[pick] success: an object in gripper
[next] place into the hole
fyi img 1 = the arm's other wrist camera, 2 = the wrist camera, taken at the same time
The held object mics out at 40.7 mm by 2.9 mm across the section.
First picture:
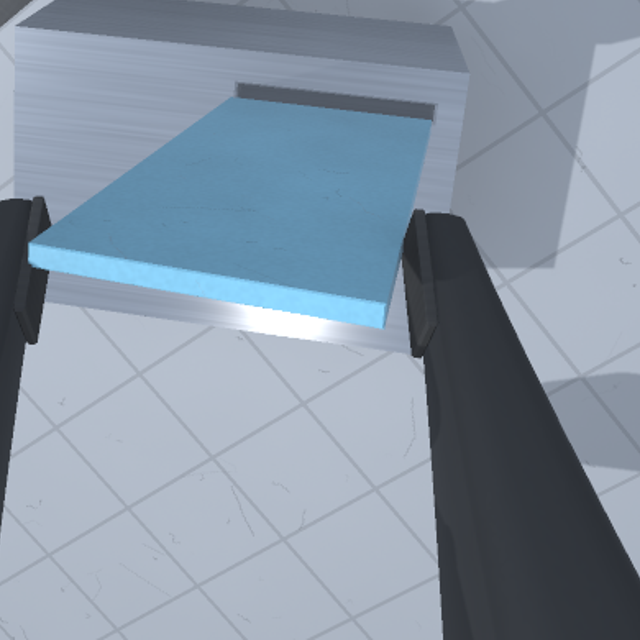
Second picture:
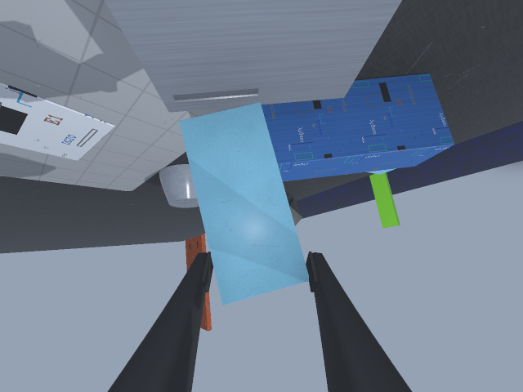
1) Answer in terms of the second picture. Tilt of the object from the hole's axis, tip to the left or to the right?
Left

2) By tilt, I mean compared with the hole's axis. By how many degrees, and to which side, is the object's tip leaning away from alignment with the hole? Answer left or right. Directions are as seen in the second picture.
8.3 degrees, left

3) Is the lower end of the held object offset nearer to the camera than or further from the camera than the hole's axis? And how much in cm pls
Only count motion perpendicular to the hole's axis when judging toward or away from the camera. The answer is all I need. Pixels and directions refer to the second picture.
0.05 cm further

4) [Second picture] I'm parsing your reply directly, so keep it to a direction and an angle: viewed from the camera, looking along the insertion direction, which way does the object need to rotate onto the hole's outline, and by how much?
clockwise 1.9°

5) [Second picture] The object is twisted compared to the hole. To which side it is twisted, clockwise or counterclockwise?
Counterclockwise

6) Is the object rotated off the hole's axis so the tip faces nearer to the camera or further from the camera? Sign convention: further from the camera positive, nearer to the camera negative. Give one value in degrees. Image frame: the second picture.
-5.6

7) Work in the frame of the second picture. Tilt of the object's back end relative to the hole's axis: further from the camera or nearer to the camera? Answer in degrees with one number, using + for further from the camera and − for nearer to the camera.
5.6
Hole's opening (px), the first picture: (334, 103)
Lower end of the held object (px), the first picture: (327, 115)
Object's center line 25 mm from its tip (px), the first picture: (305, 144)
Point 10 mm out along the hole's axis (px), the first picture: (332, 119)
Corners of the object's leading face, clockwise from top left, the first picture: (231, 96), (431, 120), (430, 134), (230, 110)
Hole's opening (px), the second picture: (216, 95)
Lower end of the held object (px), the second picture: (220, 112)
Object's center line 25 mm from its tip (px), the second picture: (232, 160)
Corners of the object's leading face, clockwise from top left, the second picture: (178, 120), (260, 101), (260, 105), (180, 123)
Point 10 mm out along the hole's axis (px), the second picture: (218, 112)
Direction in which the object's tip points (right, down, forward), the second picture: [-0.26, -0.96, 0.09]
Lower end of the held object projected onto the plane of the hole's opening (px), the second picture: (218, 96)
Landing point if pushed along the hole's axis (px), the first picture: (329, 100)
